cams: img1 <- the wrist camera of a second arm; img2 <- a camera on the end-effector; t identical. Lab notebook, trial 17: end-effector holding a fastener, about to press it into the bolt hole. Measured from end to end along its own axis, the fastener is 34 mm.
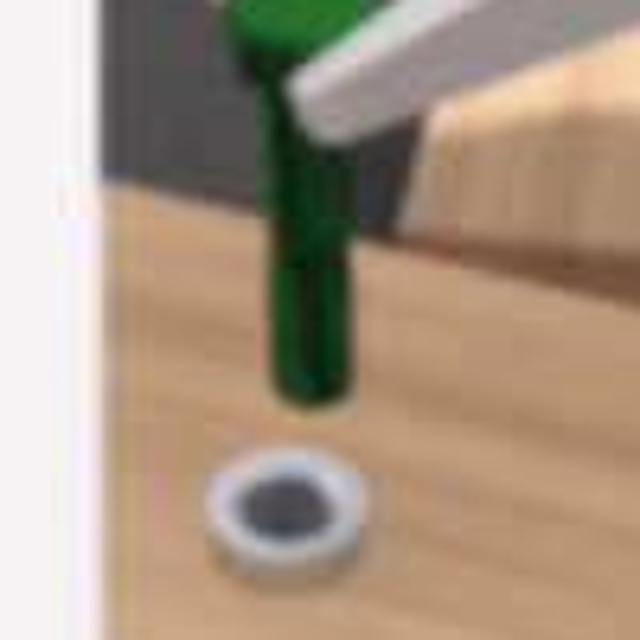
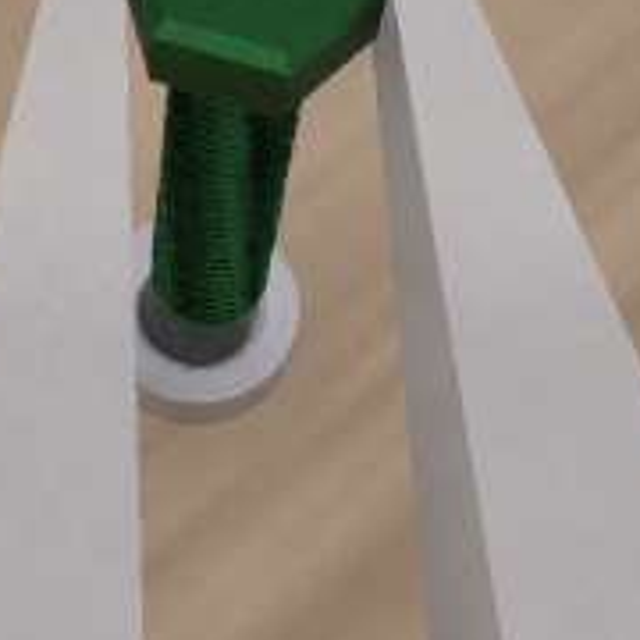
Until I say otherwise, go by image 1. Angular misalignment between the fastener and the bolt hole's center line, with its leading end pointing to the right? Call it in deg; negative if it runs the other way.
0

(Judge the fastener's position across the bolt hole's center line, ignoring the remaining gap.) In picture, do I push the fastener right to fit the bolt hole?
No

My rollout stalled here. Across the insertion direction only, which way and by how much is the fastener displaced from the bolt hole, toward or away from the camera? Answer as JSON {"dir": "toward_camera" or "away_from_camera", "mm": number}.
{"dir": "away_from_camera", "mm": 1.0}

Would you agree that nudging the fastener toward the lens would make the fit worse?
No

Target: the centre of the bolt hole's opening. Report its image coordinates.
[286, 503]

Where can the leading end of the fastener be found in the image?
[313, 384]

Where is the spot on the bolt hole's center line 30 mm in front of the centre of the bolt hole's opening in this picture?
[274, 172]

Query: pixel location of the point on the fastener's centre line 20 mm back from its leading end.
[306, 159]

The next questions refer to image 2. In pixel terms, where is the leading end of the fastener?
[208, 275]

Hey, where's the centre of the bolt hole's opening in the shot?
[197, 305]

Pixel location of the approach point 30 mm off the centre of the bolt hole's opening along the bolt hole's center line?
[231, 55]

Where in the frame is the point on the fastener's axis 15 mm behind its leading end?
[226, 150]

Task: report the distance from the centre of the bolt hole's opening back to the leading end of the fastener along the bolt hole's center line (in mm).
10.1

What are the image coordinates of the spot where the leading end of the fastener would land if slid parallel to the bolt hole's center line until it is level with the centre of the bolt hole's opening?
[198, 345]

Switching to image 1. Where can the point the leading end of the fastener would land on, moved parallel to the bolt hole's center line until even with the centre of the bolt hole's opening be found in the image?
[316, 492]
